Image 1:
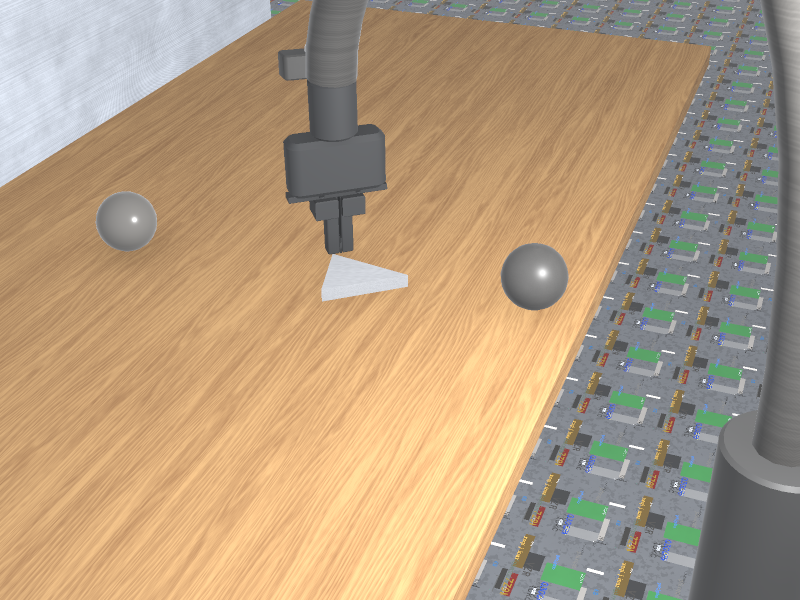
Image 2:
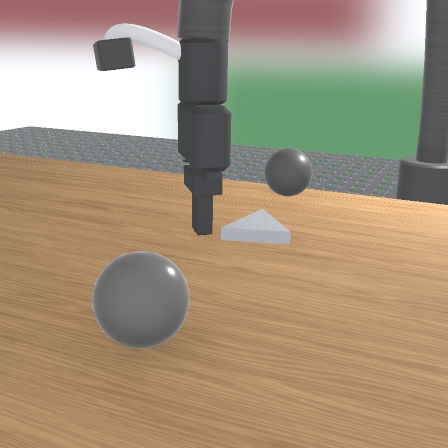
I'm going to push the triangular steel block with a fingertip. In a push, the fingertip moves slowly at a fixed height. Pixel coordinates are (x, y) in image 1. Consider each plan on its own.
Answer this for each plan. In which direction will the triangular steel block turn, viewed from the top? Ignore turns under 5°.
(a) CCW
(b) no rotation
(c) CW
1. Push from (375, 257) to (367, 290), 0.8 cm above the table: c
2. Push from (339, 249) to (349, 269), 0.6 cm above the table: a
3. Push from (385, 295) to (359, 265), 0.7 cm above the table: a
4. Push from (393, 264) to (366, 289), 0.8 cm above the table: c
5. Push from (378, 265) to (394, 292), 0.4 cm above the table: c
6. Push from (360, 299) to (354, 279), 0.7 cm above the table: b
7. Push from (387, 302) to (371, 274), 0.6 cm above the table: a
